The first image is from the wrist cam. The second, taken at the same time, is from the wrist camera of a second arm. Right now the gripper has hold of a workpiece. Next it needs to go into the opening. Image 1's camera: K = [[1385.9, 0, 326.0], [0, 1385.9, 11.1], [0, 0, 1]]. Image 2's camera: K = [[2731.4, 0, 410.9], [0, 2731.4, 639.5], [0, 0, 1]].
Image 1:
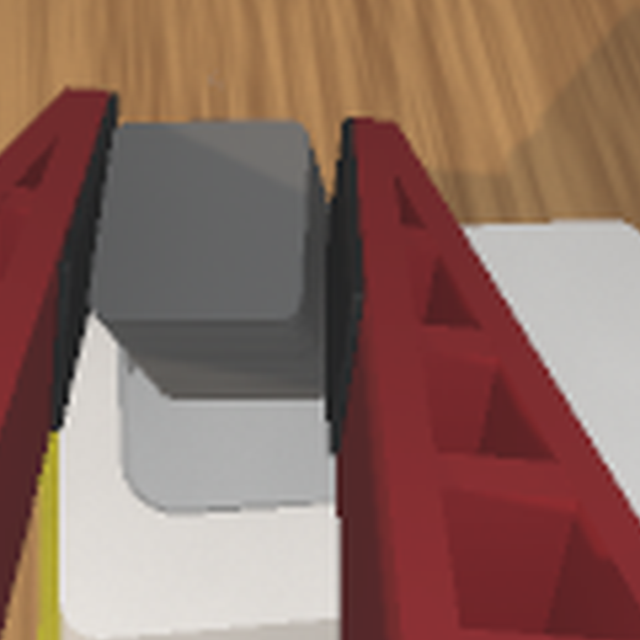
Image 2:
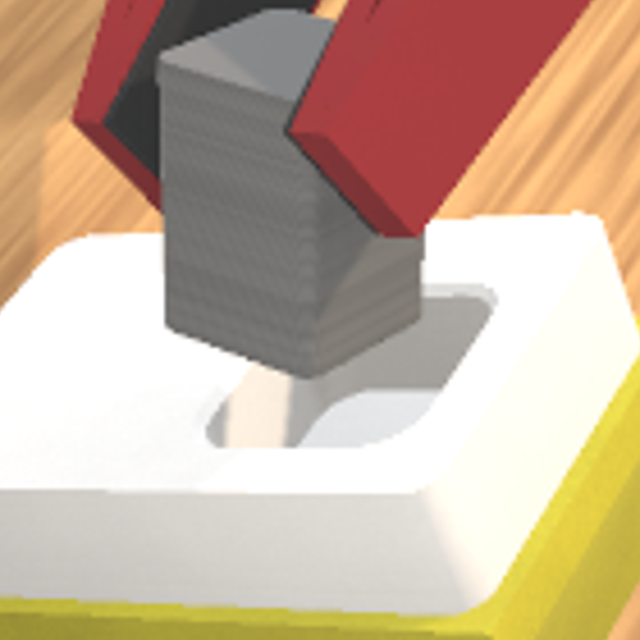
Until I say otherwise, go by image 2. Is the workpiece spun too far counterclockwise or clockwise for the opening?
Clockwise
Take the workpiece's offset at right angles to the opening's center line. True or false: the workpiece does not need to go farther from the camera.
False
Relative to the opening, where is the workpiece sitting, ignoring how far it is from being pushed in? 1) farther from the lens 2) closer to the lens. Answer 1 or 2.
2
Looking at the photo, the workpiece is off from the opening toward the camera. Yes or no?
Yes
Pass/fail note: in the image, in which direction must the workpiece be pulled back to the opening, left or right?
Right
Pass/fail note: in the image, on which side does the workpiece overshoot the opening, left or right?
Left
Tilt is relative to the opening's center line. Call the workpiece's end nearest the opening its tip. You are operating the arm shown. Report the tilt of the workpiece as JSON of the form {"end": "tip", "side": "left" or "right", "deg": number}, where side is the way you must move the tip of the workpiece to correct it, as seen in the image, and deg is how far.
{"end": "tip", "side": "right", "deg": 21.1}
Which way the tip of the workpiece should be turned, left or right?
It should be turned to the right.
